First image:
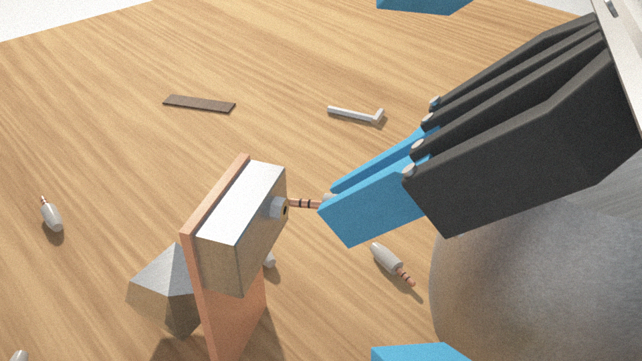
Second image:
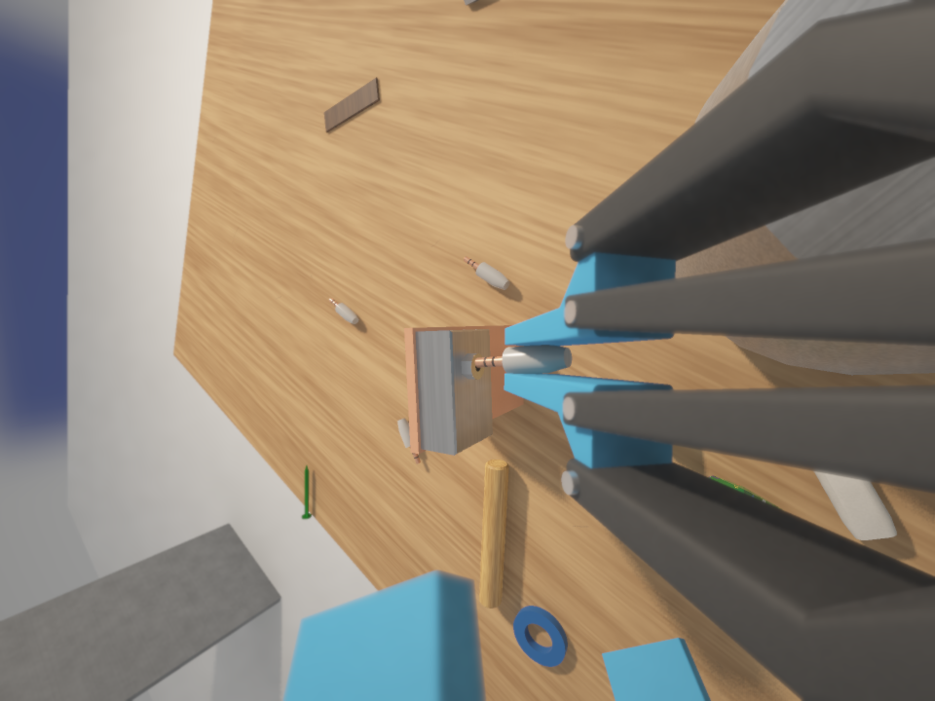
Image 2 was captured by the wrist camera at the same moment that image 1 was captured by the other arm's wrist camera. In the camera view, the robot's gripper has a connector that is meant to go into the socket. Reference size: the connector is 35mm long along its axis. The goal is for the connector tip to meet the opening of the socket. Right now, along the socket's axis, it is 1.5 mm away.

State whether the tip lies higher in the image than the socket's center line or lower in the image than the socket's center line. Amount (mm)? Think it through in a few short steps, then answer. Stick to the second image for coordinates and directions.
Tip at (476, 362), socket at (477, 366)
Gap along the axis ≈ 1.5 mm
Pushed straight in, it lands at (473, 362)
Its miss has a component of 3.8 px toward the top of the picture
Scale that way ≈ 2.72 px/mm
Offset = 3.8 / 2.72 = 1.4 mm
Answer: higher, 1.4 mm

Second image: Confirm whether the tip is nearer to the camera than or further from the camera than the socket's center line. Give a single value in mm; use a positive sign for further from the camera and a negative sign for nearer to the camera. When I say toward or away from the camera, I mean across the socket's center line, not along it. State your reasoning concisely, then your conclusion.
The second image: tip at (476, 362), socket at (477, 366)
The first image: tip at (289, 202), socket at (284, 210)
Let g be the gap along the axis, d the offset away from the second image's camera, and s the offset downward in the second image
s ≈ -1.4 mm
In the second image it looks -0.4 mm out along the axis: 0.86 g + 0.51 d = -0.4
In the first image it looks -3.5 mm across the axis (down is positive): 0.78 d + 0.62 s = -3.5
Solving: g = 1.5 mm, d = -3.4 mm
Answer: -3.4

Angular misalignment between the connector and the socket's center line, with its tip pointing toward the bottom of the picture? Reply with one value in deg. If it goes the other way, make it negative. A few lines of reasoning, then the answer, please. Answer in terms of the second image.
Tip at (476, 362)
30 mm back along its center line: (553, 358)
If it were straight, that would be at (557, 364)
The difference has a component of 6.0 px toward the top of the picture
At about 3.19 px/mm, that's 6.0 / 3.19 = 1.9 mm
Its rear end leans asin(1.9 / 30) = 4° that way, so its tip points toward the bottom of the picture
Answer: 4

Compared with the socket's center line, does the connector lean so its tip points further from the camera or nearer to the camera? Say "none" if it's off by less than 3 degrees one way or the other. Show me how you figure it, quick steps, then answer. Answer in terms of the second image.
If it were straight, the connector would be seen about 59° from end-on
It's seen about 53° from end-on
Its rear end leans 59 - 53 = 6° nearer to the camera, so its tip points further from the camera
Answer: further
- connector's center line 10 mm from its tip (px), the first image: (314, 204)
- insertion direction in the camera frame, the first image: [-0.95, -0.20, 0.25]
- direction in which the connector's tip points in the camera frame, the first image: [-0.96, -0.07, 0.26]
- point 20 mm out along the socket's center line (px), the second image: (528, 368)
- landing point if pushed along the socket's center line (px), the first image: (286, 201)

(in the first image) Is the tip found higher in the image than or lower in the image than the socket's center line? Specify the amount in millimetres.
higher, 3.5 mm
